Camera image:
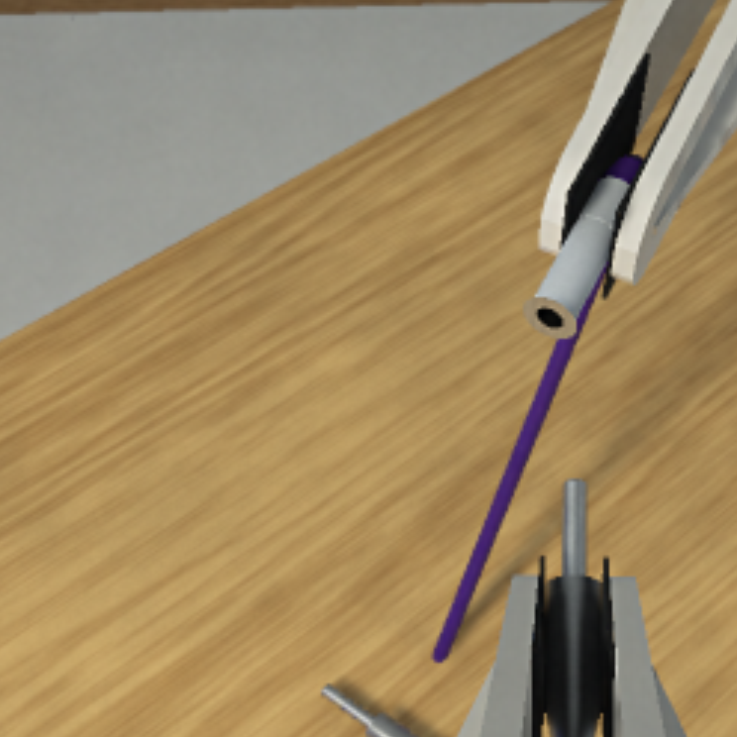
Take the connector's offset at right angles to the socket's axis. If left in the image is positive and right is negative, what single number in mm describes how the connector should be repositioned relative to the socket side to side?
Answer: +15 mm

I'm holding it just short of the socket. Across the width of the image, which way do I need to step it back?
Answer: To the left.

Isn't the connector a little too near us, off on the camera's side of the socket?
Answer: No

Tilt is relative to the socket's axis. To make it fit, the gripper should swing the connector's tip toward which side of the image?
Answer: Right

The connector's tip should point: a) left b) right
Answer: b
